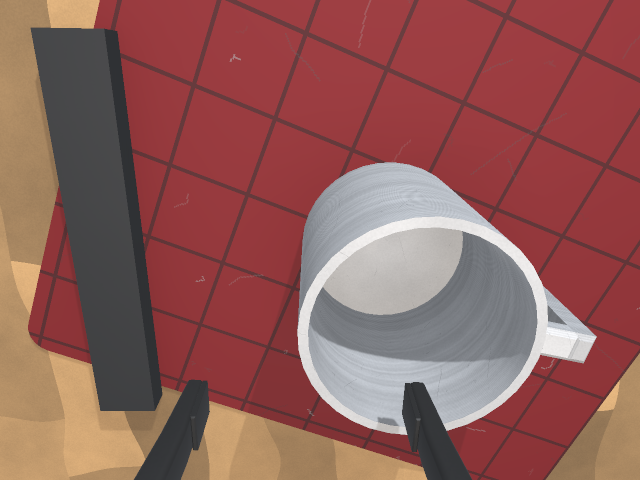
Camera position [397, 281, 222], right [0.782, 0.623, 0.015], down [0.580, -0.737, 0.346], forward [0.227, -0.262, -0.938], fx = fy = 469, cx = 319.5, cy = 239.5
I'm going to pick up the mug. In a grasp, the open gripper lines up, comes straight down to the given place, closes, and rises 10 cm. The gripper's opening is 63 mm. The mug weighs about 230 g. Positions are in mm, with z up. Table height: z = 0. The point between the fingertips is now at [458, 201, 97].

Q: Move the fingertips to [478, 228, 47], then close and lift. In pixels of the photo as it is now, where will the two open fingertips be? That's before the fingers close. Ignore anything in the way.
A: [309, 298] and [459, 300]

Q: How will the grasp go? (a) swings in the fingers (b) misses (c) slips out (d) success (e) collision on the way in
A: e

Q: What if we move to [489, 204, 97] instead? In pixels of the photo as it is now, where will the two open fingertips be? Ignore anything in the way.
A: [290, 436] and [475, 438]

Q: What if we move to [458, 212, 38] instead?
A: [251, 290] and [395, 293]

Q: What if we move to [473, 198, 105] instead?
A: [238, 444] and [437, 446]
